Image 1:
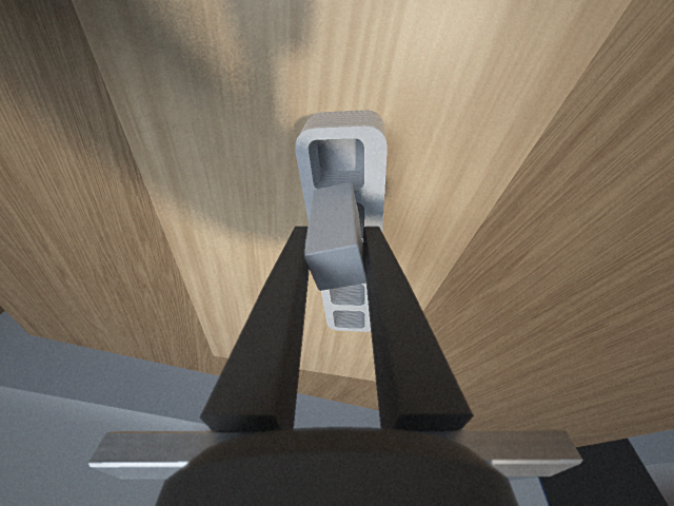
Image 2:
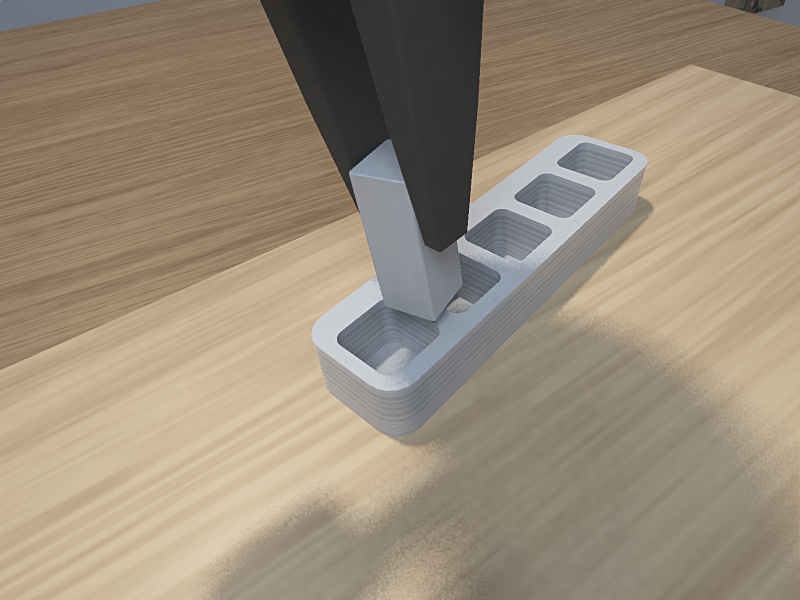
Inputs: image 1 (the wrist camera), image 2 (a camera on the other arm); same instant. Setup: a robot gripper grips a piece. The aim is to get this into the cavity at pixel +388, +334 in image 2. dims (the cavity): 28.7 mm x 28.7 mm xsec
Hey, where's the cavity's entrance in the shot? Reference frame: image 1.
(337, 166)
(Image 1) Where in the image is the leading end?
(336, 202)
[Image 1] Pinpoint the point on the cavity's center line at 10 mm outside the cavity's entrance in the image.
(335, 175)
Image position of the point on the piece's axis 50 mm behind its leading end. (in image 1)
(336, 262)
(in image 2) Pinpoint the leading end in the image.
(423, 295)
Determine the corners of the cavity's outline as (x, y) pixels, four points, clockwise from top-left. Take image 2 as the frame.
(331, 339), (386, 295), (445, 330), (389, 380)
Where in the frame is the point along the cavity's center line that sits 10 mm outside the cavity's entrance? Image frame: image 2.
(385, 314)
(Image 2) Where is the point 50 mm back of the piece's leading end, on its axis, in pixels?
(399, 172)
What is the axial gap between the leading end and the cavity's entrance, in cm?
0.61 cm
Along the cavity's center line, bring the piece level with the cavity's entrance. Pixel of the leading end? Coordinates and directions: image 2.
(424, 306)
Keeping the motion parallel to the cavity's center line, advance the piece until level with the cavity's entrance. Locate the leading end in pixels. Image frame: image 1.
(337, 196)
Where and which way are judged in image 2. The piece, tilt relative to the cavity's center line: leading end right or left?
Right
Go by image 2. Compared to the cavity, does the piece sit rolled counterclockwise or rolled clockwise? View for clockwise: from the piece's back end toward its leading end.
Counterclockwise
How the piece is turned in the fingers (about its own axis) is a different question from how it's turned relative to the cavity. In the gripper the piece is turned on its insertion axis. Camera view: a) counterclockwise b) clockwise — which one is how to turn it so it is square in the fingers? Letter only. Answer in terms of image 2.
b
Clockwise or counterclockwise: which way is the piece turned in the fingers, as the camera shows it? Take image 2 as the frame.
counterclockwise
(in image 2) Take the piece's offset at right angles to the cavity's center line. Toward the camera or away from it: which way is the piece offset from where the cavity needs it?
Away
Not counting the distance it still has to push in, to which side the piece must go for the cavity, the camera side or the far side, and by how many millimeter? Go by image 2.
To the camera side, 12.1 mm.
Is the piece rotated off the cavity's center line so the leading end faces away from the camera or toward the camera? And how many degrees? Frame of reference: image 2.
Toward, 2 degrees
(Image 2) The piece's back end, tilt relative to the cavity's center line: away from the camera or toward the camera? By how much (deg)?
Away, 2 degrees
